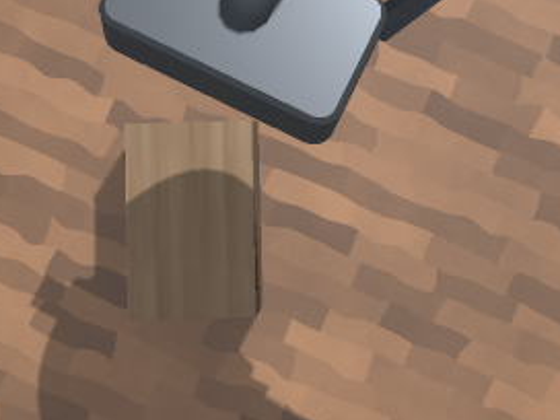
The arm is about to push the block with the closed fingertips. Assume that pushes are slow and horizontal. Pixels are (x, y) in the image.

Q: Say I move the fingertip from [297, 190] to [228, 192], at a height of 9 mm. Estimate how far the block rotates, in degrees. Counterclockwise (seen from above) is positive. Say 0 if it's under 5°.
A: 14
